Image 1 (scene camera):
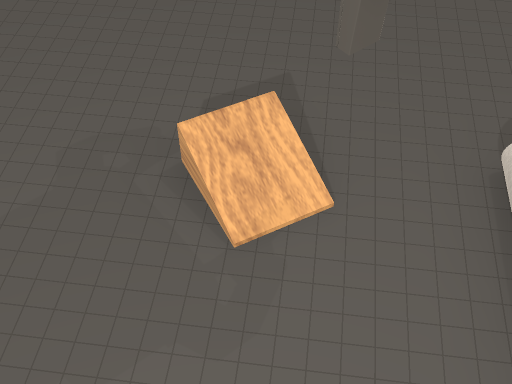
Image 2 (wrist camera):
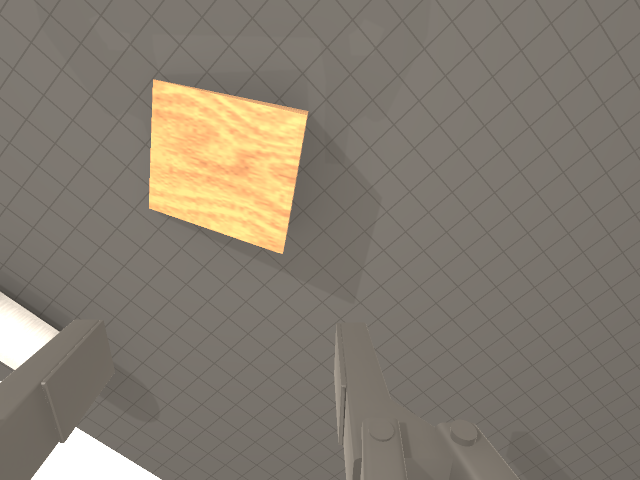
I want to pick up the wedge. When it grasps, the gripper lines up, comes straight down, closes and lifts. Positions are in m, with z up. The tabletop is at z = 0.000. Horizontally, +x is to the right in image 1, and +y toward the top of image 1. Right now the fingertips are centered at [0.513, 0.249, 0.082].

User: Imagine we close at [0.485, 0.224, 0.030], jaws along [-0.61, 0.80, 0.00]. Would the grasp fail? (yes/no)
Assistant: yes
